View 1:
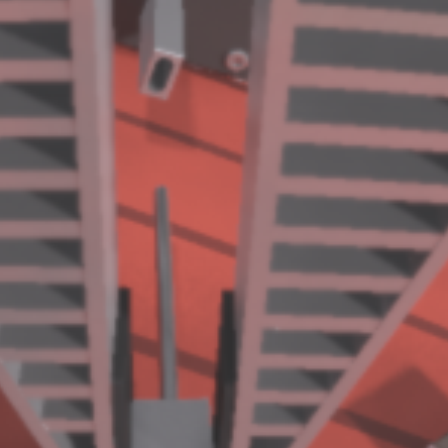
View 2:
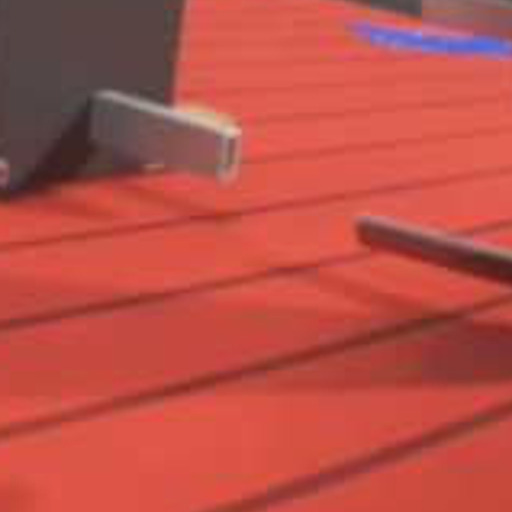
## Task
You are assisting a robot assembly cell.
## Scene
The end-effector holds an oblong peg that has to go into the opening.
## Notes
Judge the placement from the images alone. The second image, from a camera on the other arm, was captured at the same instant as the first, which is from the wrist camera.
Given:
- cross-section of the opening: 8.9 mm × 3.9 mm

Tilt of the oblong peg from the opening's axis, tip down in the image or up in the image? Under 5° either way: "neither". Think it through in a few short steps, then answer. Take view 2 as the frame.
Tip at (359, 229)
30 mm back along its center line: (484, 263)
If it were straight, that would be at (483, 266)
The difference has a component of 3.9 px up in the image
At about 4.87 px/mm, that's 3.9 / 4.87 = 0.8 mm
Its tail end leans asin(0.8 / 30) = 2° that way, so its tip points down in the image
Answer: neither
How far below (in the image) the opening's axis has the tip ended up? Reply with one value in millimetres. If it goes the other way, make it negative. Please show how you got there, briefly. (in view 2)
Tip at (359, 229), opening at (230, 156)
Gap along the axis ≈ 34.0 mm
Pushed straight in, it lands at (233, 189)
Its miss has a component of 31.1 px down in the image
Scale that way ≈ 4.44 px/mm
Offset = 31.1 / 4.44 = 7.0 mm
Answer: 7.0
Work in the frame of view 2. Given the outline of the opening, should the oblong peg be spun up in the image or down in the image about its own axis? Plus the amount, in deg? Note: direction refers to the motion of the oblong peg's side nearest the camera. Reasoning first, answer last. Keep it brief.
Across its tip, its midline runs from (358, 213) to (360, 244)
Matched to the opening, that would run from (361, 212) to (357, 246)
So it's rolled about 18° down in the image
Answer: up, 18°
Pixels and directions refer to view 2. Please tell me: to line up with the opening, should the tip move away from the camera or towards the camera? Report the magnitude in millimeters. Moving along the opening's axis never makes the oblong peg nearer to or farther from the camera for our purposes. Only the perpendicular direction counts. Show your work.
View 2: tip at (359, 229), opening at (230, 156)
View 1: tip at (160, 202), opening at (160, 75)
Let g be the gap along the axis, d the offset away from view 2's camera, and s the offset downward in view 2
s ≈ 7.0 mm
In view 2 it looks 31.0 mm out along the axis: 0.83 g + 0.56 d - 0.01 s = 31.0
In view 1 it looks 0.2 mm across the axis (right is positive): 0.82 d - 0.58 s = 0.2
Solving: g = 33.9 mm, d = 5.2 mm
Answer: towards, 5.2 mm
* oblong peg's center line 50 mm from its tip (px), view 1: (168, 394)
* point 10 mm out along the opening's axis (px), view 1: (160, 98)
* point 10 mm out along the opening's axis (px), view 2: (266, 166)
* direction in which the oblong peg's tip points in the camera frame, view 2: [-0.87, -0.16, 0.46]
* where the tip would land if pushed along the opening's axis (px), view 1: (161, 111)
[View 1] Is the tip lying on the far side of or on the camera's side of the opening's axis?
far side
